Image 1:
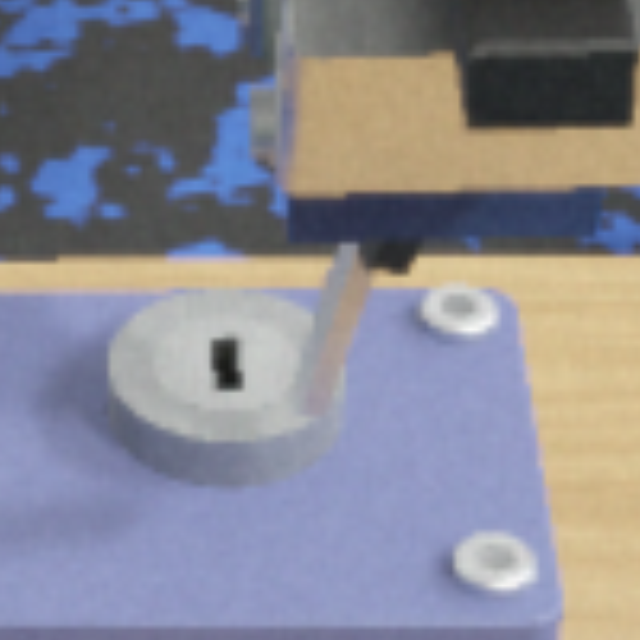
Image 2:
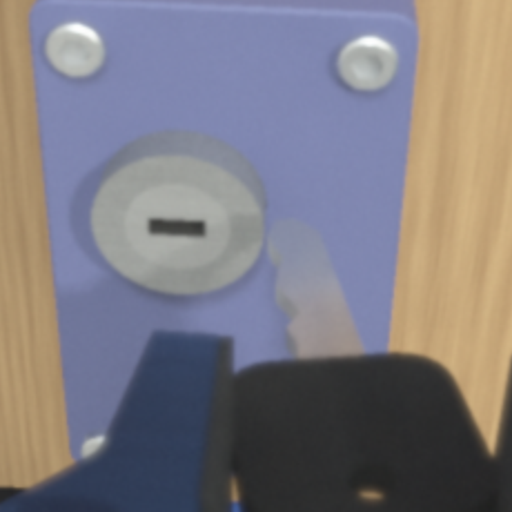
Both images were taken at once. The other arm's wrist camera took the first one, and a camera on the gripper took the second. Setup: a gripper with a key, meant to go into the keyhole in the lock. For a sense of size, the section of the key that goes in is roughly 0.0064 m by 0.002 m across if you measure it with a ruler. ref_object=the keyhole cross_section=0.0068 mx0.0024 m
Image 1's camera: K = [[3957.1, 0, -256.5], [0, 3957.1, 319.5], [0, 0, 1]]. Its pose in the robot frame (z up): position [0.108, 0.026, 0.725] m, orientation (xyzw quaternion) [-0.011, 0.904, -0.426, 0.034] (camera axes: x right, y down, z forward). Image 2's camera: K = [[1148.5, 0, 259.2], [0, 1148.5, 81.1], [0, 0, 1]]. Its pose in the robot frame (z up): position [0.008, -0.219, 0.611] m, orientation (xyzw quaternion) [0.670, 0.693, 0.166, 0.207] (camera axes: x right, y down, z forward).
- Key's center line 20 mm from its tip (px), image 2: (317, 330)
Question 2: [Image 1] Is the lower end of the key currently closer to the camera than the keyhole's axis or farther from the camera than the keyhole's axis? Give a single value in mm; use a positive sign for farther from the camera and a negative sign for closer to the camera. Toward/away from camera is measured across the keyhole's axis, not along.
-12
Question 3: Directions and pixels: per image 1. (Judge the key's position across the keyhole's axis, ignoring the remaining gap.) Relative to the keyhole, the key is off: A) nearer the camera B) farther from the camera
A
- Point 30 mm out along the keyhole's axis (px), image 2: (137, 423)
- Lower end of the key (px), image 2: (284, 227)
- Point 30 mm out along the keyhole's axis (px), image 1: (236, 79)
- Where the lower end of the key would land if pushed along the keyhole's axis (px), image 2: (287, 194)
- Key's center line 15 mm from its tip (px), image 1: (343, 291)
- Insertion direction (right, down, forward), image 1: [0.05, 0.77, 0.64]
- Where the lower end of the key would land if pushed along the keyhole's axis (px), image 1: (301, 461)
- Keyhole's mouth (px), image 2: (177, 227)
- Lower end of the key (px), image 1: (303, 406)
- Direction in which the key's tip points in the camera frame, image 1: [-0.10, 0.62, 0.78]
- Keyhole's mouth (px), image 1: (226, 363)
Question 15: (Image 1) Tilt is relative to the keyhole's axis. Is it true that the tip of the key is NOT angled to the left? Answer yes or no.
no
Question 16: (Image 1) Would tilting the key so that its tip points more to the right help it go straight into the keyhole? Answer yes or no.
yes
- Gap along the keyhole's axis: 6 mm
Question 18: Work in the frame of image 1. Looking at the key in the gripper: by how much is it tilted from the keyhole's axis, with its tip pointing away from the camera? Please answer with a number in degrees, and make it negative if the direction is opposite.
11
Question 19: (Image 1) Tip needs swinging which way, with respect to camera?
Toward the camera.
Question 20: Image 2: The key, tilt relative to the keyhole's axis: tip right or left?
Left
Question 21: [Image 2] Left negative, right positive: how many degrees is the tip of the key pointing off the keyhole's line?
-10°
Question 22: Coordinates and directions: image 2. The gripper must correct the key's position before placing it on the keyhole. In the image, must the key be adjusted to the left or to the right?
To the left
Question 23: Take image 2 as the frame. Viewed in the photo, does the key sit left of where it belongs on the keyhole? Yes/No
No
